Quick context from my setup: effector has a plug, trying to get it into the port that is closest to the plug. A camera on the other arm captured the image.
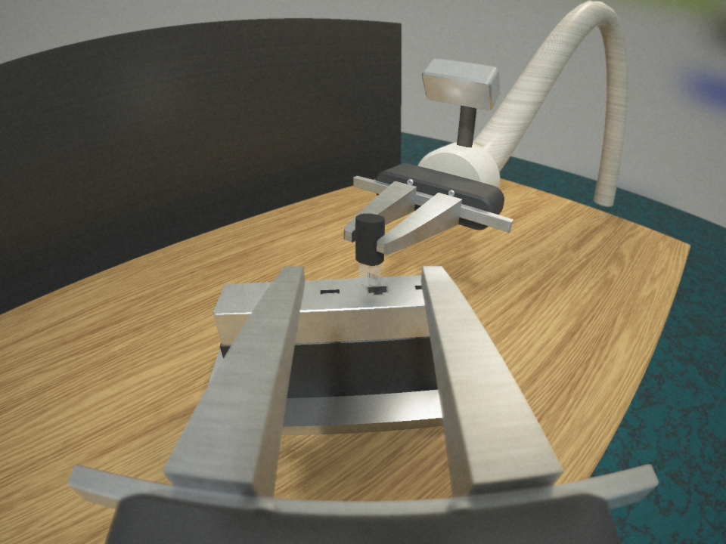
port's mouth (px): [377, 289]
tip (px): [369, 281]
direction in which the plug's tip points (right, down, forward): [0.00, 0.88, 0.47]
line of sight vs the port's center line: 57.1°
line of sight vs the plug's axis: 60.3°
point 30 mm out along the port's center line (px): [377, 248]
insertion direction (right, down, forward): [0.02, 0.86, 0.51]

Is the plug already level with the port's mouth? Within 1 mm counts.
no
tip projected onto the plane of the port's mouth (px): [369, 293]

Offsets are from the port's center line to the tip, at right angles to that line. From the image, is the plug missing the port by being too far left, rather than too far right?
Yes

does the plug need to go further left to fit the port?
no

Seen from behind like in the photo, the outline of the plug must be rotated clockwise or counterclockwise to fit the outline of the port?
counterclockwise

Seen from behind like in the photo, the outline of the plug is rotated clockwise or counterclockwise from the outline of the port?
clockwise

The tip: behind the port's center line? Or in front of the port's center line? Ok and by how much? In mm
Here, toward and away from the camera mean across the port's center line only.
4.0 mm in front

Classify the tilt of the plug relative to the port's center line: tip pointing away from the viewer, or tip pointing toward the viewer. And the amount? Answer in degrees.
2.0° toward
